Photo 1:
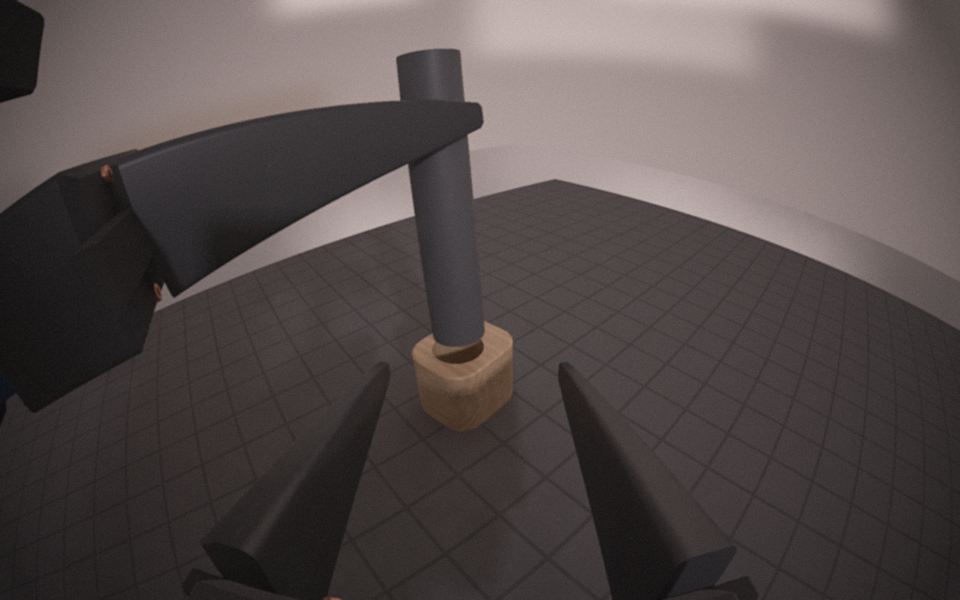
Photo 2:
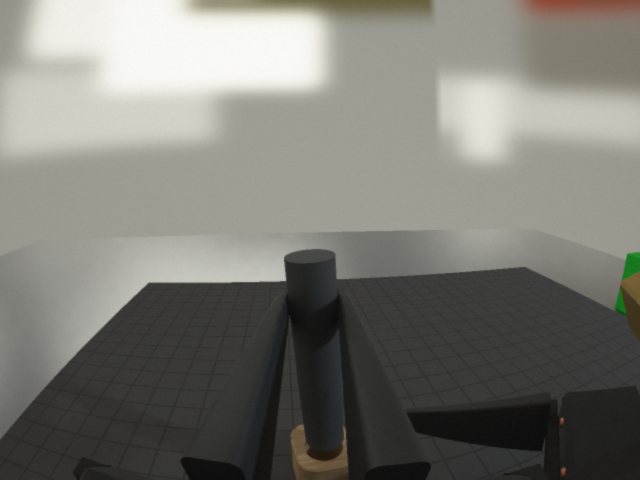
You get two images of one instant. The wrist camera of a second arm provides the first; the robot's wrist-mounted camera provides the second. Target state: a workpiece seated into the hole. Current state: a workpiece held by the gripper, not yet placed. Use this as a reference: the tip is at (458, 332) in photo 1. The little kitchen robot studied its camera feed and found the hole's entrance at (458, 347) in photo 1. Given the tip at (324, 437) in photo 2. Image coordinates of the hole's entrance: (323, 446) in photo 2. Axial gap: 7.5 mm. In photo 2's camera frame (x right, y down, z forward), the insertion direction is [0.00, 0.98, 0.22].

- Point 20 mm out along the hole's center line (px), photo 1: (454, 305)
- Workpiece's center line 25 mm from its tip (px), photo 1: (451, 275)
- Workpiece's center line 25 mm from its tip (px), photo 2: (321, 405)
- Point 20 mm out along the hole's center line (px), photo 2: (323, 423)
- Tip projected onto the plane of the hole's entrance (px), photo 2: (324, 445)
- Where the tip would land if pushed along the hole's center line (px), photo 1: (460, 347)
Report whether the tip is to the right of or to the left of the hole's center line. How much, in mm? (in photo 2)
0.5 mm right
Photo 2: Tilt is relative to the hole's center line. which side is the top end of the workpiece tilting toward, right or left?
left
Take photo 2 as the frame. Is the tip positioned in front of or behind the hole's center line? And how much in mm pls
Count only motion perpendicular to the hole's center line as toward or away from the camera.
0.8 mm behind
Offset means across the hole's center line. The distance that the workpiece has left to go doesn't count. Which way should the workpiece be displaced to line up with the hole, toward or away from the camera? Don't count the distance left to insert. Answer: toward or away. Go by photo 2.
toward
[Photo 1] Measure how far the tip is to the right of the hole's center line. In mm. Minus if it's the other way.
+0.9
